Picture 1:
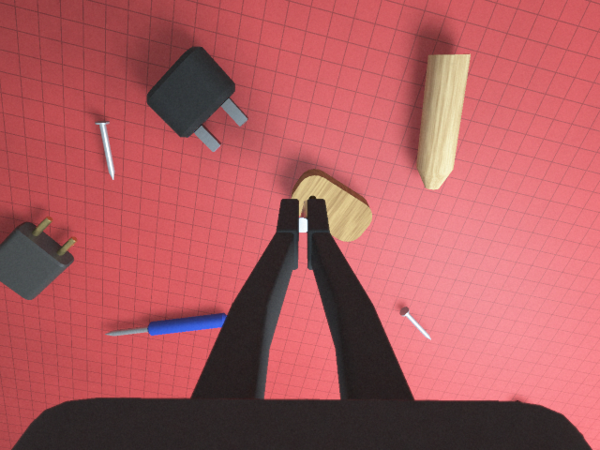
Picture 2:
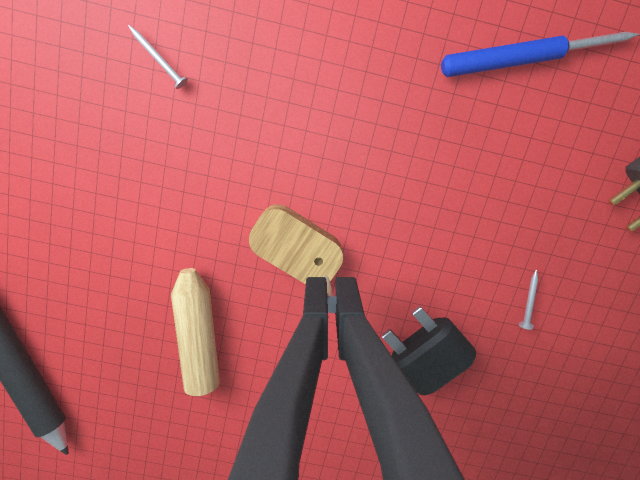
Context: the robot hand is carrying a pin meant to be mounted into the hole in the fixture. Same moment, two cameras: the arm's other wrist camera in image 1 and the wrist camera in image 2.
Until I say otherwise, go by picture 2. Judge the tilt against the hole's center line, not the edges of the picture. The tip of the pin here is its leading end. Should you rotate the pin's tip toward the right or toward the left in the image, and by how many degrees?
Toward the right, 5°
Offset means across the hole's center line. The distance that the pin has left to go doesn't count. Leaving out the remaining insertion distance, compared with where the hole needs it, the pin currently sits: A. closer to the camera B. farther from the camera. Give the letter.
B
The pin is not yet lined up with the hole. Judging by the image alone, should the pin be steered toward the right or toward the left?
Toward the left
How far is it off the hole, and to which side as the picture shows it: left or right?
3.0 mm to the right
